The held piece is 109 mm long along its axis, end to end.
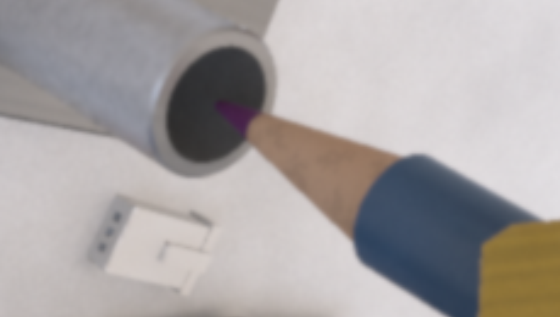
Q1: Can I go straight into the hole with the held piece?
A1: Yes. It's lined up and straight, so push it straight in.
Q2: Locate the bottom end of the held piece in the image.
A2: (219, 104)
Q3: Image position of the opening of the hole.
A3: (217, 105)
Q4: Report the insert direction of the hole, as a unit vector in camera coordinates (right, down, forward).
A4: [-0.77, -0.45, 0.45]
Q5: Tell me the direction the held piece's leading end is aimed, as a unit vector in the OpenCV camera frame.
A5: [-0.77, -0.45, 0.46]
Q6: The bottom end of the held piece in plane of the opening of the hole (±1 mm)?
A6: yes
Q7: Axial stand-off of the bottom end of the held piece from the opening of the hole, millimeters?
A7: 0.2 mm
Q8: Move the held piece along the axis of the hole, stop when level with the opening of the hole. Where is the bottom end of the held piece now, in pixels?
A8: (218, 104)
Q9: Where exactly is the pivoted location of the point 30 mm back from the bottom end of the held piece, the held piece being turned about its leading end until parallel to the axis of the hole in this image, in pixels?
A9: (450, 239)
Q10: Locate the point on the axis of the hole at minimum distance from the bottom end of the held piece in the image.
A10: (218, 106)
